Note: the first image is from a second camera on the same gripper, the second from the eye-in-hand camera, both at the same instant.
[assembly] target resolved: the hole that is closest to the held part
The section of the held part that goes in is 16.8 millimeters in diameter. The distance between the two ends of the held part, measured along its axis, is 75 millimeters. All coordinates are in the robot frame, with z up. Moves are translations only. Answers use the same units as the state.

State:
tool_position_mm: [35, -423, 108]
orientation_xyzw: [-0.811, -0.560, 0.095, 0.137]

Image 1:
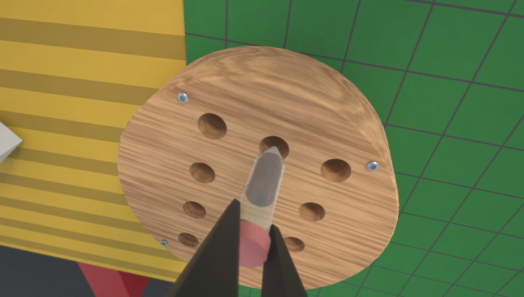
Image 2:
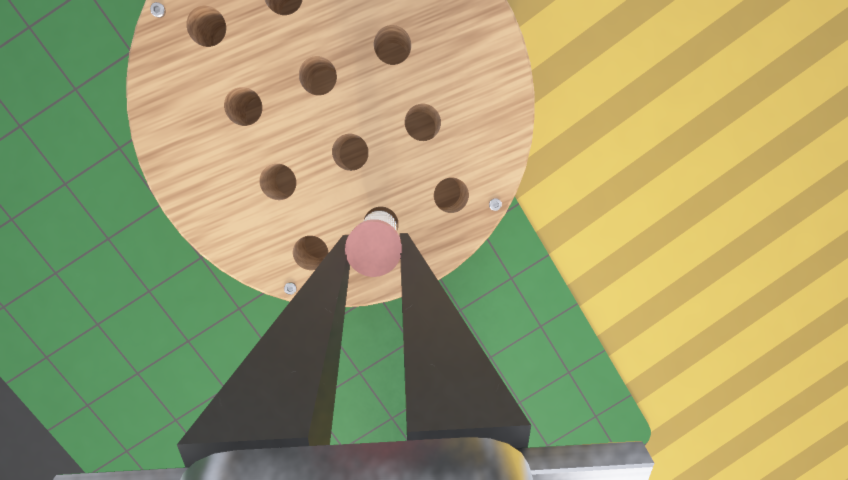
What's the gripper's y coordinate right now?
-423
